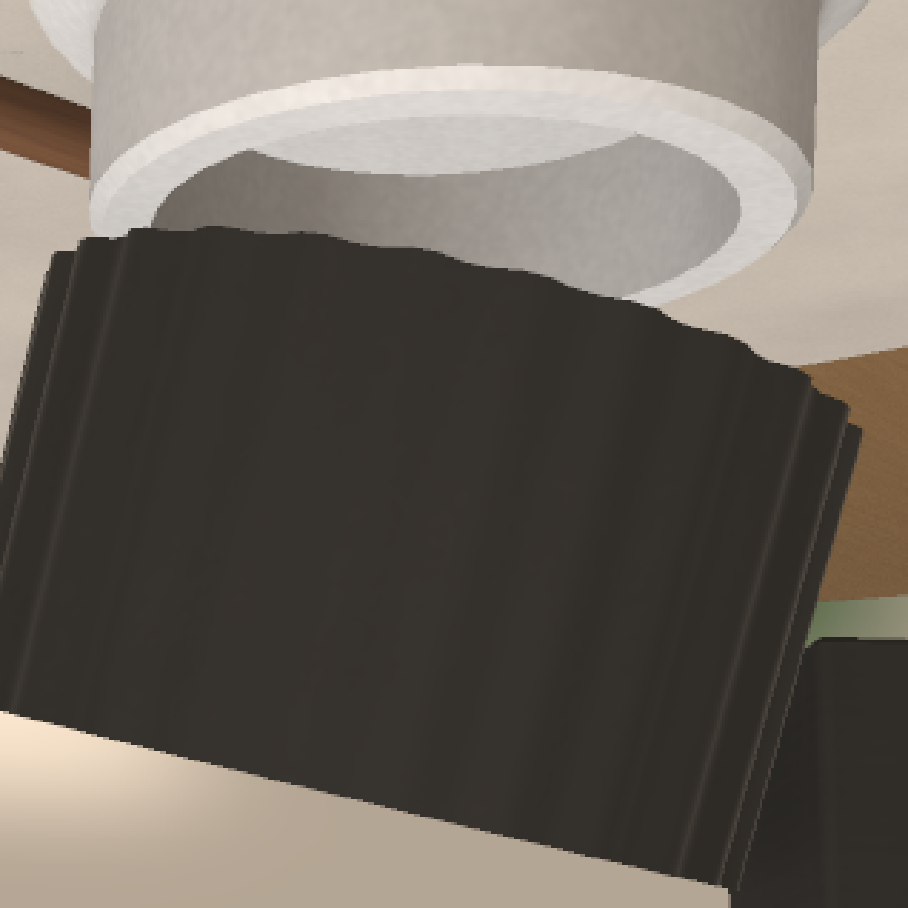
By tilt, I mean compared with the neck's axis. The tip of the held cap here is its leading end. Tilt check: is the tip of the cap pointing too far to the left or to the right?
right
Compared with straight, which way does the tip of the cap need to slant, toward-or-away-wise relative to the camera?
Away from the camera
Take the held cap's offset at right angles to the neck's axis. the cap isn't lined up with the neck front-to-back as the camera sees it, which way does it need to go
forward, toward the camera
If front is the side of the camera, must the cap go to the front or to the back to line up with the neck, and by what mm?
To the front, 2 mm.
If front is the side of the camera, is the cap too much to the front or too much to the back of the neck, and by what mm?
Too much to the back, 2 mm.
